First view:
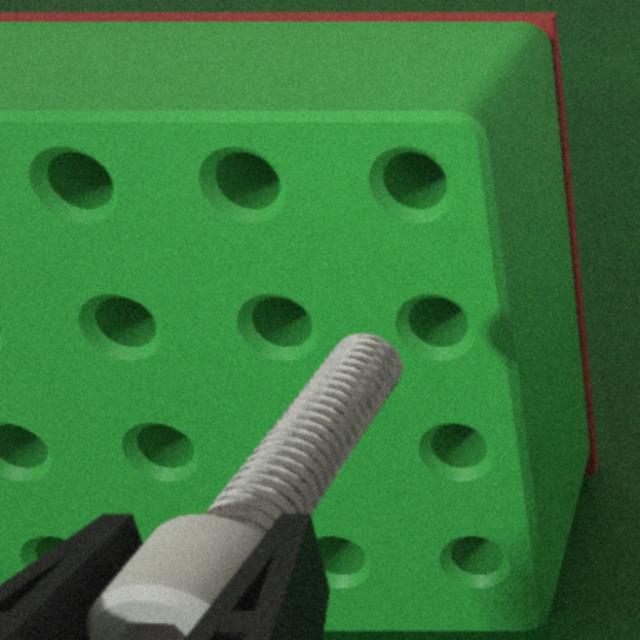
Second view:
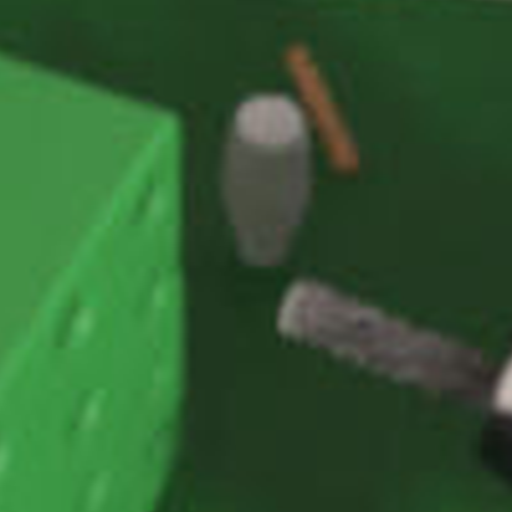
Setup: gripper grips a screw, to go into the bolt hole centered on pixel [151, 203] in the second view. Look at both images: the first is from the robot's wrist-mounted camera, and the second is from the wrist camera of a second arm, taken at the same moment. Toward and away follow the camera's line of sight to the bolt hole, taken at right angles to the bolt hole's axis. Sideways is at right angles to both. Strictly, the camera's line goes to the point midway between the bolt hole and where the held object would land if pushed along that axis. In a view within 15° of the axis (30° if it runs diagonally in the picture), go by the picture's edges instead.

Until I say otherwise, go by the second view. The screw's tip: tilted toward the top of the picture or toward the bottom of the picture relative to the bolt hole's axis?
Up

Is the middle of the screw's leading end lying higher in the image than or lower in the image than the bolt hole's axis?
Lower

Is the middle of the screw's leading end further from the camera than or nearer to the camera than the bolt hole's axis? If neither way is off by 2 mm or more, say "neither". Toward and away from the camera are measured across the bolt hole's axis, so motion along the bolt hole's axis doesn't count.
Further

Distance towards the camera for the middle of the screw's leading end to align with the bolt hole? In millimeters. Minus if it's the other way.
14.9

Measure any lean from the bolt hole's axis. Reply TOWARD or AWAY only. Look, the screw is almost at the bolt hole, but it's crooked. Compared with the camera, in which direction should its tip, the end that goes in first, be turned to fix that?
TOWARD

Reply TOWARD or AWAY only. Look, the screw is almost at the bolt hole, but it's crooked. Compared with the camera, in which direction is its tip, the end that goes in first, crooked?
AWAY
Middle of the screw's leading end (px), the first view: (369, 361)
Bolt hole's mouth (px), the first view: (411, 185)
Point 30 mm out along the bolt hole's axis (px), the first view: (350, 266)
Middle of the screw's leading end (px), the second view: (292, 305)
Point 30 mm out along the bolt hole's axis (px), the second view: (287, 253)
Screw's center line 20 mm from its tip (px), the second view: (382, 342)
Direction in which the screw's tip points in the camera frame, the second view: [-0.88, -0.32, 0.35]
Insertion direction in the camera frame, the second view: [-0.90, -0.30, 0.32]
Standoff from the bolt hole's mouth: 31.6 mm
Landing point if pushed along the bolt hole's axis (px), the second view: (154, 253)
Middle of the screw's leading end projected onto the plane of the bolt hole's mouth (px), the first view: (429, 265)

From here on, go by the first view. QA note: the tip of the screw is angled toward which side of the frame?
Right

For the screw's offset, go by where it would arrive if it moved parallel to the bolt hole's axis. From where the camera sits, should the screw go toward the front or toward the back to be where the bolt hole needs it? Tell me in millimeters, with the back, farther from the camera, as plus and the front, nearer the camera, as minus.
-13.6 mm

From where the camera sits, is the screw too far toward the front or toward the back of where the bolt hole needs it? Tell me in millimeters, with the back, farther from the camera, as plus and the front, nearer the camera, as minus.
+13.6 mm
